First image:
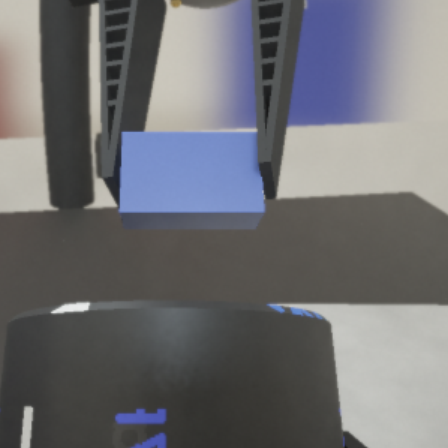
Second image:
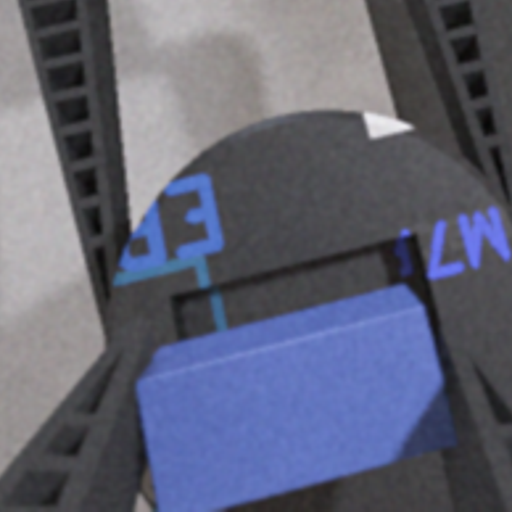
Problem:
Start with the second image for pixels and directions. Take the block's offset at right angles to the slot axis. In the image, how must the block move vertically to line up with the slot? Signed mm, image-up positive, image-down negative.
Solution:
+0.9 mm
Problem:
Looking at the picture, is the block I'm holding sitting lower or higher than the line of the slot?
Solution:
lower
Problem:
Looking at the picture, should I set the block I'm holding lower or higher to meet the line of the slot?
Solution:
higher
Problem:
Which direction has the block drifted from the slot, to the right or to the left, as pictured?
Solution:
It has drifted to the left.
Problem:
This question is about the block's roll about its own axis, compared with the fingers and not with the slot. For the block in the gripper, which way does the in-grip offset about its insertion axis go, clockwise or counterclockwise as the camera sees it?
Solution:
counterclockwise
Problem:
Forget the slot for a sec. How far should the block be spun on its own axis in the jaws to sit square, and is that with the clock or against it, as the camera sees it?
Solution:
15 degrees with the clock
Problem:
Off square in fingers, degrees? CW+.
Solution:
-15°
